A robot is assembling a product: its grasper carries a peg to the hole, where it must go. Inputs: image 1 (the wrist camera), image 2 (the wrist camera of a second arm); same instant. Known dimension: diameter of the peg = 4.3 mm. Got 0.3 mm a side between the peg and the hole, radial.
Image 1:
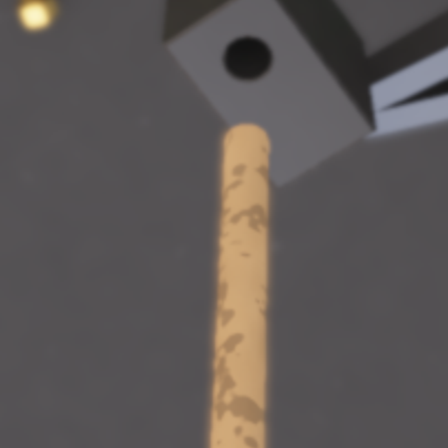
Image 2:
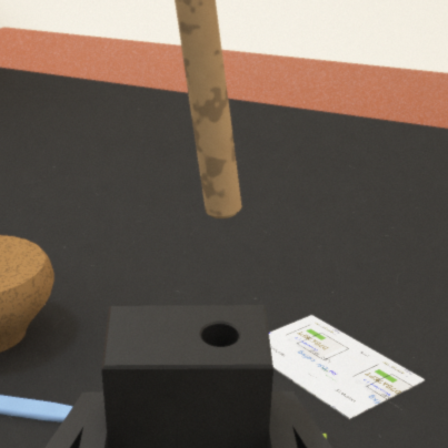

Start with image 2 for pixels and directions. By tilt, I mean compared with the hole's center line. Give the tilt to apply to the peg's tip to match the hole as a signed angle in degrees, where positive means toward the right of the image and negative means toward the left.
-8°
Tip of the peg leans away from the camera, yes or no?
No
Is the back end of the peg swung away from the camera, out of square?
Yes
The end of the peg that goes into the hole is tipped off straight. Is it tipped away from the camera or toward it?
toward
